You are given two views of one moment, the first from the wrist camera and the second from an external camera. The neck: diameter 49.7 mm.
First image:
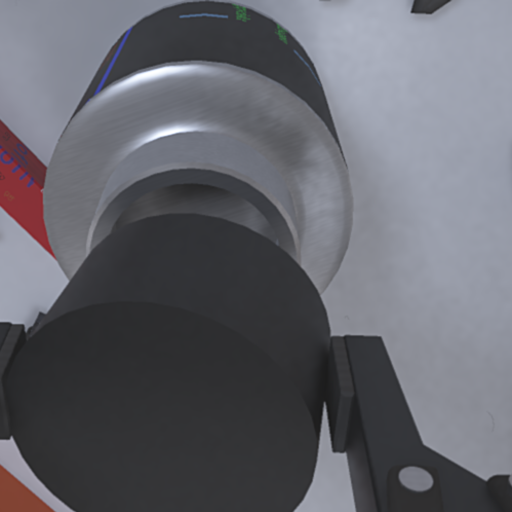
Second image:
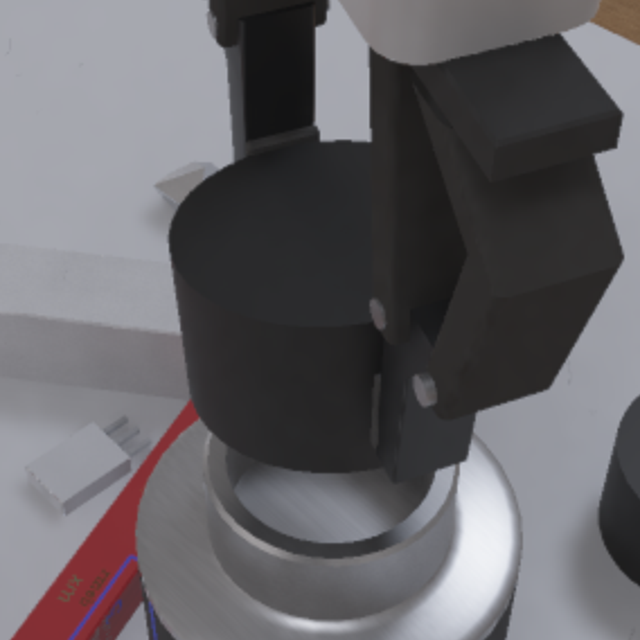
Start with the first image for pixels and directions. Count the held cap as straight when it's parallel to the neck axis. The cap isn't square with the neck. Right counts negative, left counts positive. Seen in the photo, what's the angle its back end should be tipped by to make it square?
-9.8°
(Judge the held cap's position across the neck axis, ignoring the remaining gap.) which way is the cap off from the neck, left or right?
right
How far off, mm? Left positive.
-2.2 mm
